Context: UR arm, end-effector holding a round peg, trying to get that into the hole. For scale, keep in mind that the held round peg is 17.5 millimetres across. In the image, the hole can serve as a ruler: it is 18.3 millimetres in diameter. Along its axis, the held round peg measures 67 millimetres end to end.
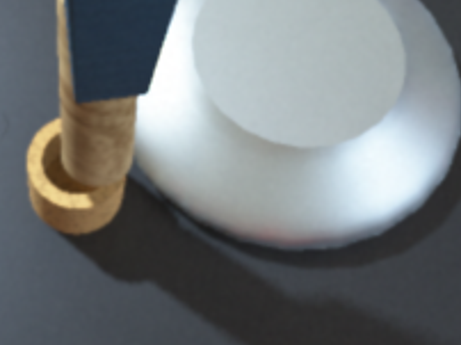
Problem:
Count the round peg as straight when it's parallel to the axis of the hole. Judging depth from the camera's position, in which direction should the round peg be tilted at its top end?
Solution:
Toward the camera's position
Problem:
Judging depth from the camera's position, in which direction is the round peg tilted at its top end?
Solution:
Away from the camera's position
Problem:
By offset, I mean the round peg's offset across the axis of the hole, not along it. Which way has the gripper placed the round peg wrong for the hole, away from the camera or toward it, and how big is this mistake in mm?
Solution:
Toward the camera, 1.3 mm.
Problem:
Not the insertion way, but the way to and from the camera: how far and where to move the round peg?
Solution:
1.3 mm farther from the camera
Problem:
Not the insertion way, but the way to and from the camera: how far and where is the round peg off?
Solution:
1.3 mm too close to the camera
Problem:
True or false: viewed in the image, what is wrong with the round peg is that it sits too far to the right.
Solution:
True
